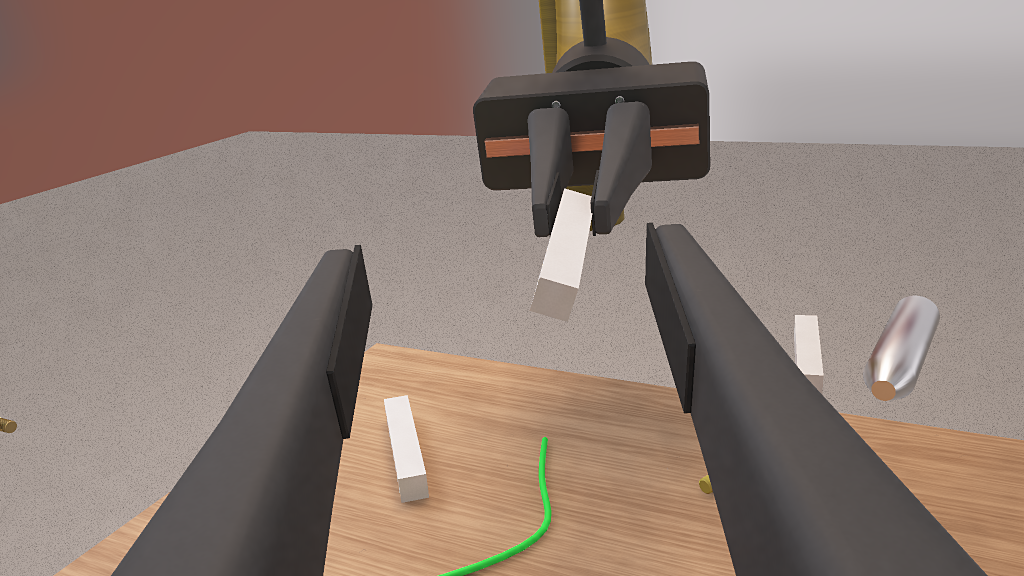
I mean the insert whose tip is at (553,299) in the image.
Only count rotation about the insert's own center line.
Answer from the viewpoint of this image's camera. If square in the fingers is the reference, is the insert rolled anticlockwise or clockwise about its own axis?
Clockwise
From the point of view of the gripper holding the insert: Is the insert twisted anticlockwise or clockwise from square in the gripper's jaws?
Anticlockwise
